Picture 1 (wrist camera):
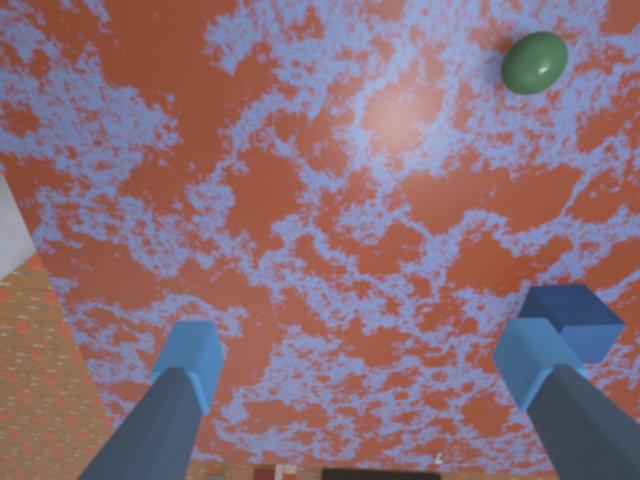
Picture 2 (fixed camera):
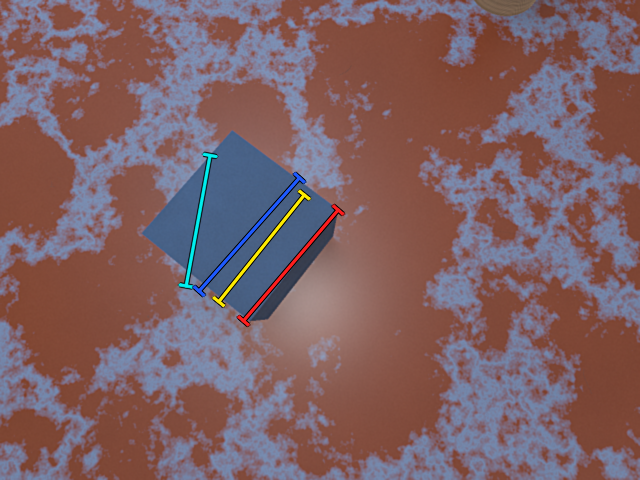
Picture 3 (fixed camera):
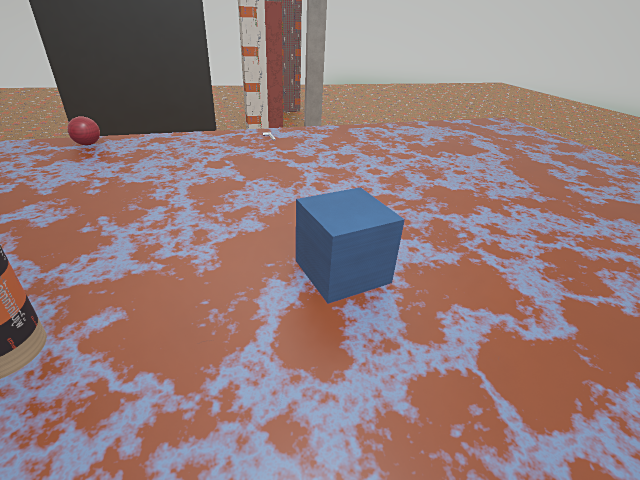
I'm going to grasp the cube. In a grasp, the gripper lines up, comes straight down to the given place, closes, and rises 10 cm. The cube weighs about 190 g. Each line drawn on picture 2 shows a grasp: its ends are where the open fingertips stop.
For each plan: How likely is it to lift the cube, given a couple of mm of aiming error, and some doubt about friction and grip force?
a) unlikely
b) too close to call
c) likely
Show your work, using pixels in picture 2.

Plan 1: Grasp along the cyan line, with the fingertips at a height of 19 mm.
Open fingertips: (186, 285) and (210, 155)
Way in: clear.
The fingers overlap it by 41 mm from their tips.
They meet a corner or a slope.
That's too steep for friction to hold.
Answer: a
